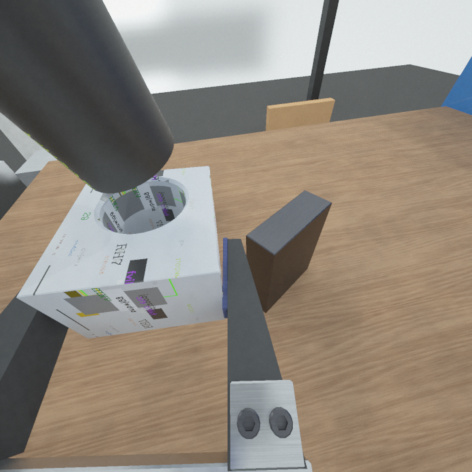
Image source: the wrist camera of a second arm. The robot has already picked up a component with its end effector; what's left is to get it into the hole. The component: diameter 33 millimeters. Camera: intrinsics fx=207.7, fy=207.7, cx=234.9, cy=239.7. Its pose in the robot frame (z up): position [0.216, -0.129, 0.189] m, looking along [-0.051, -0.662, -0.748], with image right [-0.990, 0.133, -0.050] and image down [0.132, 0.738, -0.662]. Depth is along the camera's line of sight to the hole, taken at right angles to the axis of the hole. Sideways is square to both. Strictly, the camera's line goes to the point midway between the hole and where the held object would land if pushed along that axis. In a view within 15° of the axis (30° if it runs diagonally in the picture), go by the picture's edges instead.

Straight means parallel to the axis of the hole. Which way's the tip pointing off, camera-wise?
Away from the camera.
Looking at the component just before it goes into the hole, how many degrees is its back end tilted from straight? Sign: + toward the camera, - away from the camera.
+7.8°
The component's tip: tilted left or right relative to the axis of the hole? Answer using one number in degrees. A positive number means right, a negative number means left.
16.0
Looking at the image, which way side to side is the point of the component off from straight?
Right
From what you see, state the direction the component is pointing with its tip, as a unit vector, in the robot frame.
[-0.18, -0.22, -0.96]
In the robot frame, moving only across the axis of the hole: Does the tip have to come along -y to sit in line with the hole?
No
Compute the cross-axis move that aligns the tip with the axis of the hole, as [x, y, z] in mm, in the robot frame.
[1.6, 1.0, 0.1]
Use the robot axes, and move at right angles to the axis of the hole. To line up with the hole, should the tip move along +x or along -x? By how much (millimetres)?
+x, 1.6 mm
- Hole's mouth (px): [143, 201]
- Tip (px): [129, 156]
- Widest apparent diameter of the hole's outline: 90 px
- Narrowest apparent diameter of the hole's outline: 49 px
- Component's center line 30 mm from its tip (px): [42, 46]
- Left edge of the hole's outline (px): [97, 215]
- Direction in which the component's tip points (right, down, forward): [0.20, 0.45, 0.87]
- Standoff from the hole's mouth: 18.4 mm
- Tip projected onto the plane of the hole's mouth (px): [147, 199]
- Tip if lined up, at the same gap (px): [124, 158]
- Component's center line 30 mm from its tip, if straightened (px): [79, 34]
